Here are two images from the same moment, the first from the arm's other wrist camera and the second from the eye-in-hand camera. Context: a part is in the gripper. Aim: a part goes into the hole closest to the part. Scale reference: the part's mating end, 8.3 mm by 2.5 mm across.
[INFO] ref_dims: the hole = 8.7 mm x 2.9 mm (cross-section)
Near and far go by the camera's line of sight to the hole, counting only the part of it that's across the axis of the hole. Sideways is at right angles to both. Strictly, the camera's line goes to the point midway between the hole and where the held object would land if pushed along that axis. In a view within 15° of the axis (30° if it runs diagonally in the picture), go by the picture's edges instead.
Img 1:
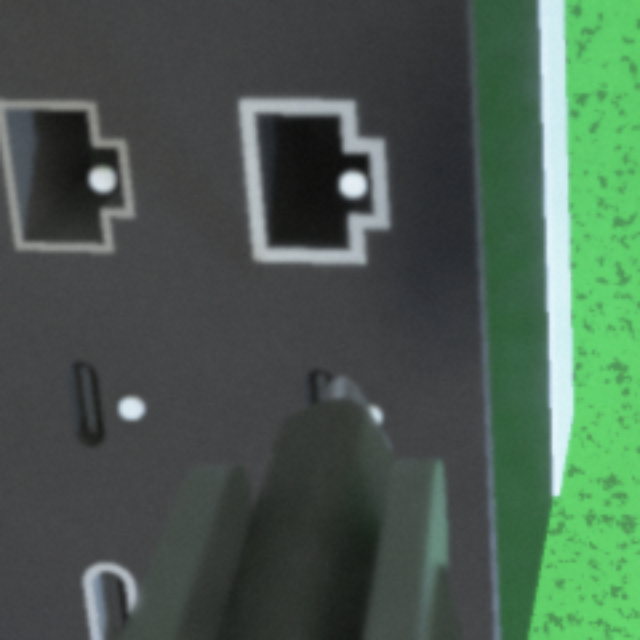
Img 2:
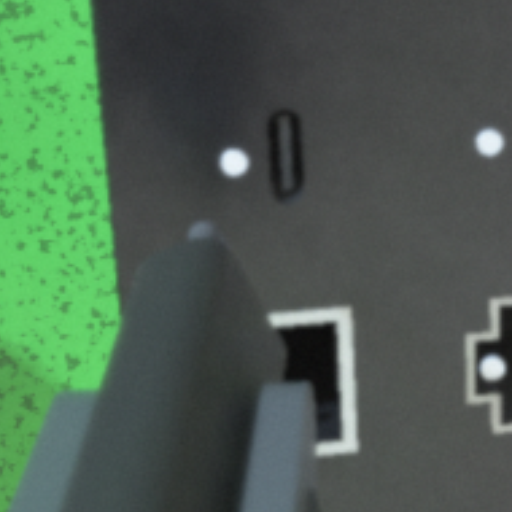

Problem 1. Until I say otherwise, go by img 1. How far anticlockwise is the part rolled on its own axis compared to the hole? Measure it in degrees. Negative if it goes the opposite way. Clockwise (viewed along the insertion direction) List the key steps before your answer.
Across its leading end, its midline runs from [345, 423] to [373, 412]
Matched to the hole, that would run from [344, 418] to [375, 417]
So it's rolled about 23° anticlockwise
So: 23
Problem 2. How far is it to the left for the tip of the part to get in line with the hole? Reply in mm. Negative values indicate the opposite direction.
3.0
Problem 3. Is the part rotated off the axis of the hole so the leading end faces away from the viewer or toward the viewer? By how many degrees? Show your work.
Leading end at [359, 418]
20 mm back along its center line: [326, 581]
If it were straight, that would be at [293, 581]
The difference has a component of 11.1 px toward the viewer
At about 12.01 px/mm, that's 11.1 / 12.01 = 0.9 mm
Its rear end leans asin(0.9 / 20) = 3° that way, so its leading end points away from the viewer
So: Away, 3°
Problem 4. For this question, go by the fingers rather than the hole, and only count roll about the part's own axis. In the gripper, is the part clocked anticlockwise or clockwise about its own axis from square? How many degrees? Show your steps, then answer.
Across its leading end, its midline runs from [345, 423] to [373, 412]
Square in the fingers, that would run from [344, 418] to [375, 417]
So it's rolled about 23° anticlockwise
So: Anticlockwise, 23°
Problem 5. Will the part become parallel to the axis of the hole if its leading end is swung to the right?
Yes
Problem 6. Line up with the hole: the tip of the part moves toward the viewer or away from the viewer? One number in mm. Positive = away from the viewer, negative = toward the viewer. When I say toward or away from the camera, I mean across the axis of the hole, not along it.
6.7
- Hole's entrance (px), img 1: [321, 413]
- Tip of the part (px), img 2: [223, 264]
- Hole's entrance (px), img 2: [286, 157]
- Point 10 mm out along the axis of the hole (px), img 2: [291, 214]
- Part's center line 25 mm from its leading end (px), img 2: [177, 466]
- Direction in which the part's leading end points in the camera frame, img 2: [-0.02, -0.31, 0.95]
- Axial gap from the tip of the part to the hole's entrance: 8.0 mm
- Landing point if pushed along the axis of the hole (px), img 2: [222, 215]
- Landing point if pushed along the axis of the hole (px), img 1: [380, 366]
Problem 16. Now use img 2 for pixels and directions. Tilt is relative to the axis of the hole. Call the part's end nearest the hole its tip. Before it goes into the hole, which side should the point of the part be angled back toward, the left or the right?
It should be angled back toward the left.
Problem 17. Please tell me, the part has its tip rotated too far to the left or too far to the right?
Too far to the right.
